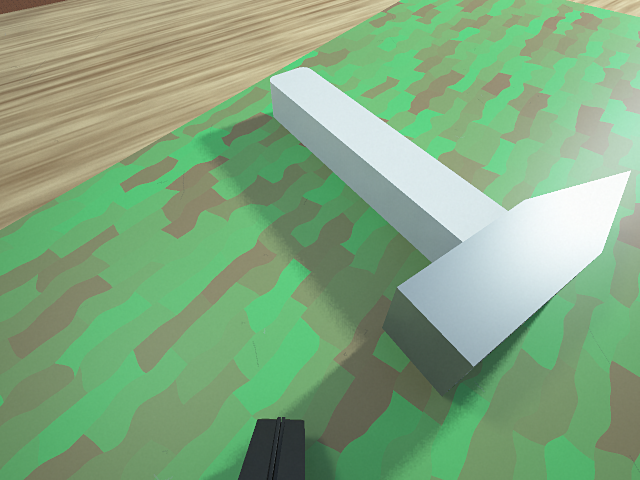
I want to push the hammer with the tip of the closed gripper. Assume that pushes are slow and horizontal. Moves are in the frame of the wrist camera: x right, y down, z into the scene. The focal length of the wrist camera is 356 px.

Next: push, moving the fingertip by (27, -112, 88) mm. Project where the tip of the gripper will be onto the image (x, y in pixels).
(347, 139)

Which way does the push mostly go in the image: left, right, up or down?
up

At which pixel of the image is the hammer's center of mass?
(495, 261)

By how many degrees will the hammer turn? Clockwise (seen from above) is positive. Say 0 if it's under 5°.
13
